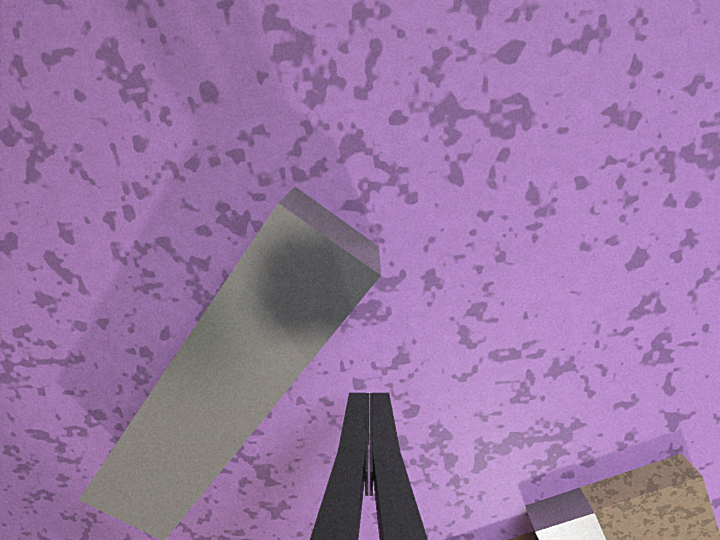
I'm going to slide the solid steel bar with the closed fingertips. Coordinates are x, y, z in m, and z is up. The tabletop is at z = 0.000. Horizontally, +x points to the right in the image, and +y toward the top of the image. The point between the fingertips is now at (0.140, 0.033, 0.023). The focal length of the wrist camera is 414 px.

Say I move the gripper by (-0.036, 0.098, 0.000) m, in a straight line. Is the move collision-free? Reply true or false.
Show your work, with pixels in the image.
Path of the gripper's tip: (369, 403) to (238, 105)
Height above the table: 0.023 m to 0.023 m
After 0.022 m, a finger hits the solid steel bar at (321, 347).
Answer: false
